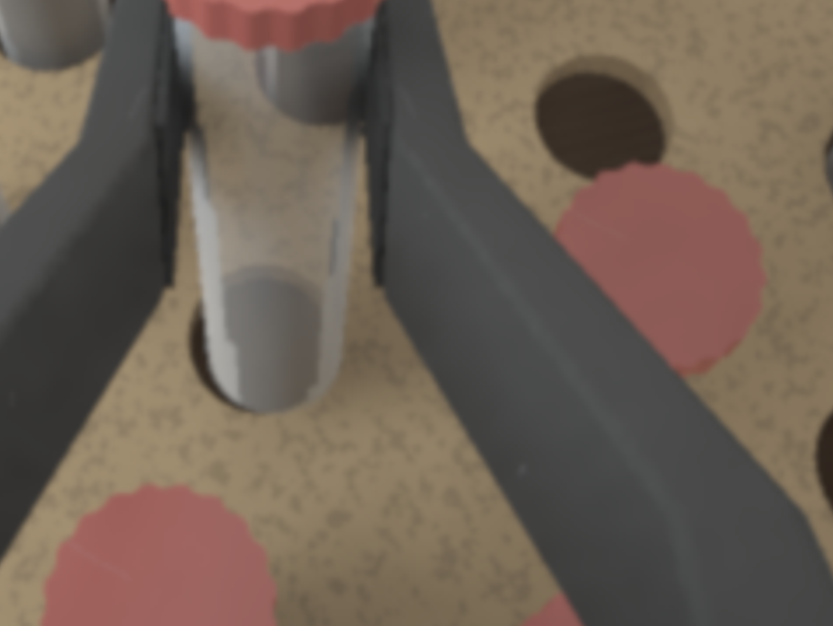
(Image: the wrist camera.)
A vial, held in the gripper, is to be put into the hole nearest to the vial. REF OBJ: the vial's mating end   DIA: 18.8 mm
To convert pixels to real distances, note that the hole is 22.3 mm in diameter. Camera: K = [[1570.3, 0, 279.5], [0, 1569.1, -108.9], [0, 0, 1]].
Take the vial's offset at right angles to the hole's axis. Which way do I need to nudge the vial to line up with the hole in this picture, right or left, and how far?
Left, 1.8 mm
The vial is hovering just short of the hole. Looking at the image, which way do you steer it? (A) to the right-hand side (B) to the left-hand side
B
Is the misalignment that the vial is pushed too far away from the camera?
No
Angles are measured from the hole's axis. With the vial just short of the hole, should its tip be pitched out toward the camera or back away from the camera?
Back away from the camera
